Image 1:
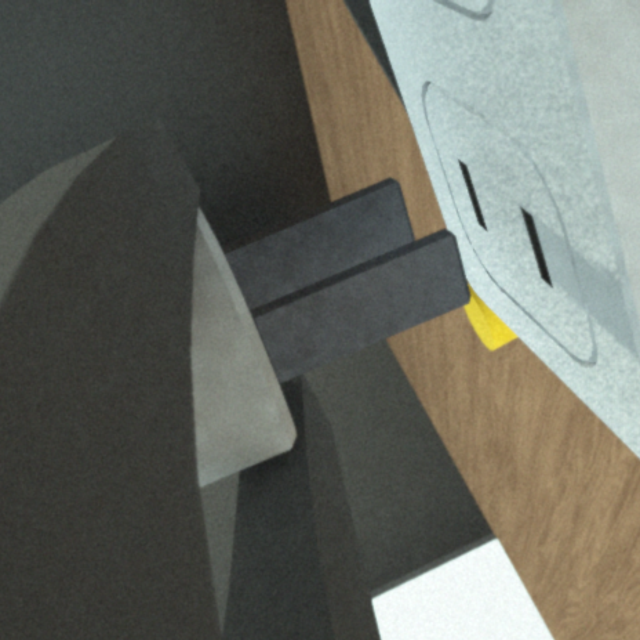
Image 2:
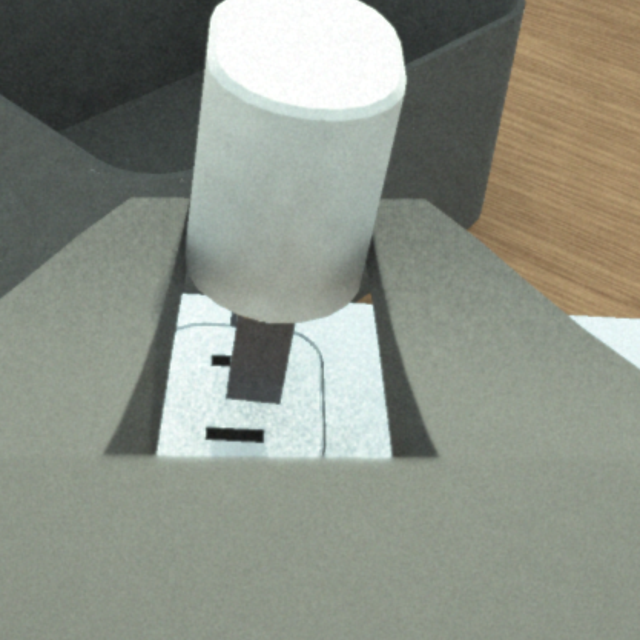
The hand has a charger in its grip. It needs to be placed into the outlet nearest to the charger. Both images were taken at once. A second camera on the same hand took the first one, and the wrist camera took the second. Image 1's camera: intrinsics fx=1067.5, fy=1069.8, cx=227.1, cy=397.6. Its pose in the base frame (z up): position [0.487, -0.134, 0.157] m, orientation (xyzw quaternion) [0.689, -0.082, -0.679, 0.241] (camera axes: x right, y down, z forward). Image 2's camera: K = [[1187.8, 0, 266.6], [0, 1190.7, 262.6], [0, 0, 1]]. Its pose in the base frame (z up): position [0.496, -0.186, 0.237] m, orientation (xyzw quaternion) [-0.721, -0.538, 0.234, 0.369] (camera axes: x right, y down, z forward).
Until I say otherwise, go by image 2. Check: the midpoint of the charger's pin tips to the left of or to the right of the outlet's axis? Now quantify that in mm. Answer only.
1.8 mm right
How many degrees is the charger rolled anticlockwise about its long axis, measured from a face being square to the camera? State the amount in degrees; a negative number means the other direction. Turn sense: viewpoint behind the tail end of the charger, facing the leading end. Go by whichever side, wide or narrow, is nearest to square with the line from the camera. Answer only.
5
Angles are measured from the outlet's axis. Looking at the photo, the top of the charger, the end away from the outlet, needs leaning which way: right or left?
left
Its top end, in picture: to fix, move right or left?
left
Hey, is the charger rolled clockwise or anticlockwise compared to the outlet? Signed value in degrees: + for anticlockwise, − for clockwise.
0
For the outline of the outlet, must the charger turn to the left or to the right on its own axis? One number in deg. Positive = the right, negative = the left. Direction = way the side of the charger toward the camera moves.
0
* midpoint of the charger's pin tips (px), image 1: (432, 235)
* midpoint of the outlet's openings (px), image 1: (503, 220)
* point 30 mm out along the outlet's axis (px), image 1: (184, 378)
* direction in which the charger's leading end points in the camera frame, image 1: [0.92, -0.39, 0.00]
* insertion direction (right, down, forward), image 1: [0.90, -0.44, -0.04]
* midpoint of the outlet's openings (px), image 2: (236, 396)
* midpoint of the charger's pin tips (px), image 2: (253, 362)
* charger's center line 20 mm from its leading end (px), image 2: (276, 228)
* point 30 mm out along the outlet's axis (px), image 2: (249, 196)
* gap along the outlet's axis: 6.1 mm
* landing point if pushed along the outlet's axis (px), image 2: (251, 398)
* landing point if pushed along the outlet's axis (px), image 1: (497, 202)
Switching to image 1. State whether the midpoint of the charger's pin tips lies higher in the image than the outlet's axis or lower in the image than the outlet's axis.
higher
